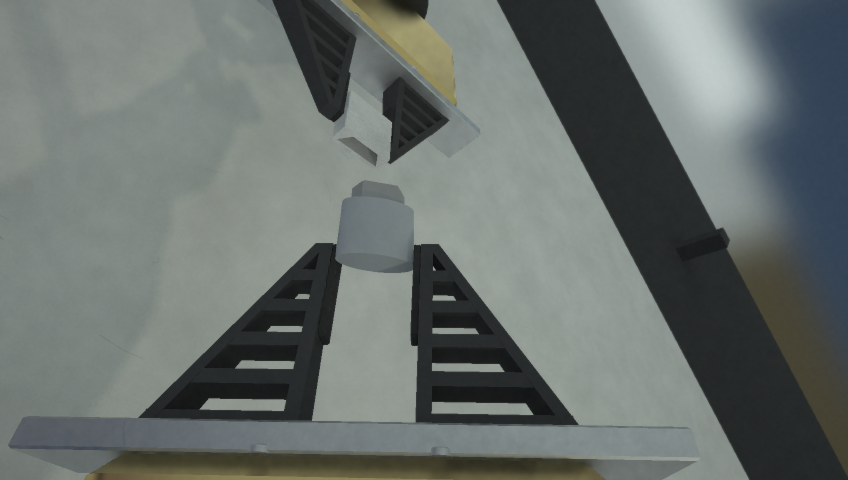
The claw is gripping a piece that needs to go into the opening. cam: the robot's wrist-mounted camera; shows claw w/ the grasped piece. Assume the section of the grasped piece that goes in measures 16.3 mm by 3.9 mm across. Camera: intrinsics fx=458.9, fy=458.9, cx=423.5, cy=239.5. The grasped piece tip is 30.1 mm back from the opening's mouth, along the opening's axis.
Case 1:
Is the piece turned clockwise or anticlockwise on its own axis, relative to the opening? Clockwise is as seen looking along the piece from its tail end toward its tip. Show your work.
Across its tip, its midline runs from (355, 183) to (403, 191)
Matched to the opening, that would run from (361, 174) to (397, 198)
So it's rolled about 31° anticlockwise
Answer: Anticlockwise
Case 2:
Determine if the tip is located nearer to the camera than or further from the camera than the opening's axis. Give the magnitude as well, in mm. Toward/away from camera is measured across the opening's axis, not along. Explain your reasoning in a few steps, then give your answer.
Tip at (379, 187), opening at (361, 149)
Gap along the axis ≈ 30.1 mm
Pushed straight in, it lands at (384, 126)
Its miss has a component of 25.8 px nearer to the camera
Scale that way ≈ 2.25 px/mm
Offset = 25.8 / 2.25 = 11.5 mm
Answer: Nearer, 11.5 mm
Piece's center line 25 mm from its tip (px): (376, 252)
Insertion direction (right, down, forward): [-0.01, -0.77, 0.64]
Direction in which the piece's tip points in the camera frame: [-0.02, -0.78, 0.62]
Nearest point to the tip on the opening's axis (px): (353, 209)
